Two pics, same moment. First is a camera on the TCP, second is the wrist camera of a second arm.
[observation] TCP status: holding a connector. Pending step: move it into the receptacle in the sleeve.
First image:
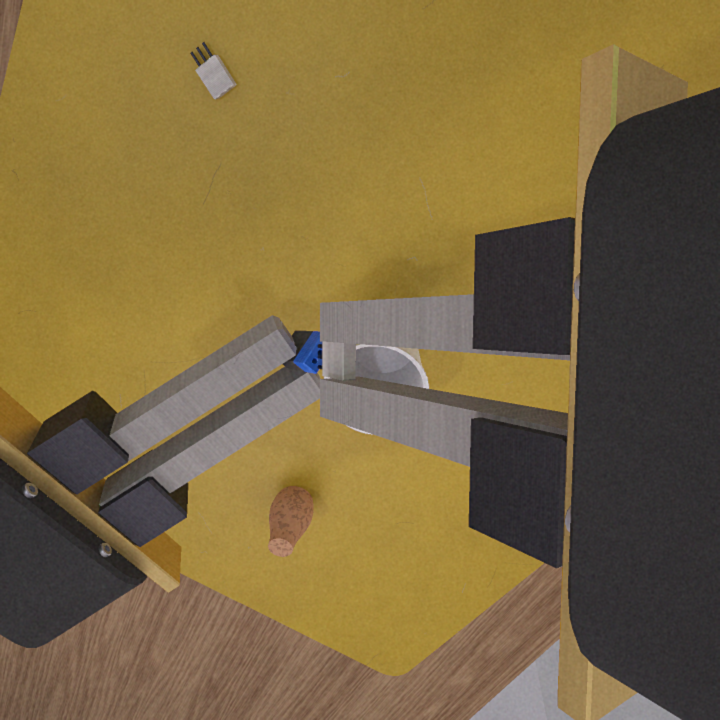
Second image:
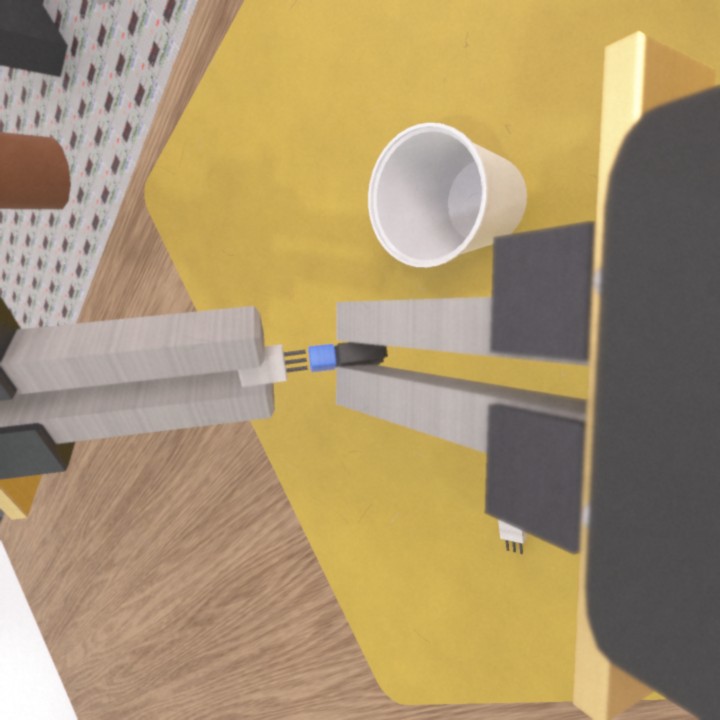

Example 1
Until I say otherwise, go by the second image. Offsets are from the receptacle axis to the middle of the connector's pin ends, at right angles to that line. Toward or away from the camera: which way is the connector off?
Toward the camera
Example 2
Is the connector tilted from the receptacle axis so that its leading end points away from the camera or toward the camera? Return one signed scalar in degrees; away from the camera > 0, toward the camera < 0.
2
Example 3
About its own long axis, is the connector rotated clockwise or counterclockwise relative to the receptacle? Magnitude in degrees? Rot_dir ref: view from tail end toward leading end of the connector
counterclockwise, 37 deg
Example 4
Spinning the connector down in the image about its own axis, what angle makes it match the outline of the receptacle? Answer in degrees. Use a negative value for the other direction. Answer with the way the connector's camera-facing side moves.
37
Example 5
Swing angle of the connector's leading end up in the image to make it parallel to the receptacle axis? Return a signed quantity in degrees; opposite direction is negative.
-1
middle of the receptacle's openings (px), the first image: [320, 352]
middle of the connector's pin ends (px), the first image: [319, 356]
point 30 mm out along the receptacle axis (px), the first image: [370, 358]
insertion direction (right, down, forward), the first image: [-0.54, -0.07, 0.84]
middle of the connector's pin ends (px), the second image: [306, 359]
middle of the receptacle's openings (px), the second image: [309, 359]
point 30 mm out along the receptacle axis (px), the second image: [212, 370]
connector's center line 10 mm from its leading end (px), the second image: [274, 364]
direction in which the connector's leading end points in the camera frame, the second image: [0.98, -0.13, 0.13]
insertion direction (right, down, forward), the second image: [0.99, -0.11, 0.10]
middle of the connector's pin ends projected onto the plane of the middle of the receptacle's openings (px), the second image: [309, 359]
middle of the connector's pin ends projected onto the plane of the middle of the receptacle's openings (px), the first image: [317, 356]
